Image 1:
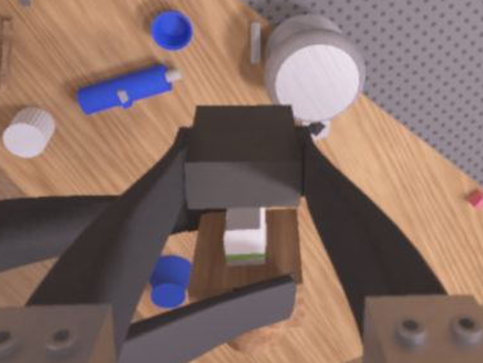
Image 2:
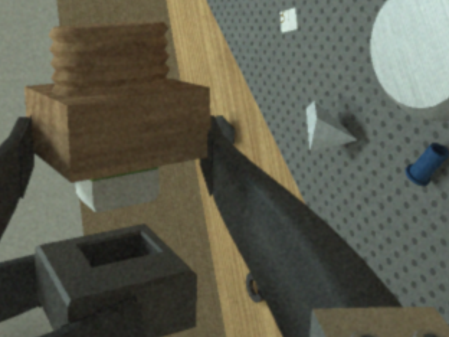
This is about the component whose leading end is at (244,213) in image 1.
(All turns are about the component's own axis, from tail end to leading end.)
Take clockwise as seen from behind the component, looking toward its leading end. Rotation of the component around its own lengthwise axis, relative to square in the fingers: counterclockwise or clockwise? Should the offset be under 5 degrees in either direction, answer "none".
Counterclockwise
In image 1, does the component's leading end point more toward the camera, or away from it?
Toward
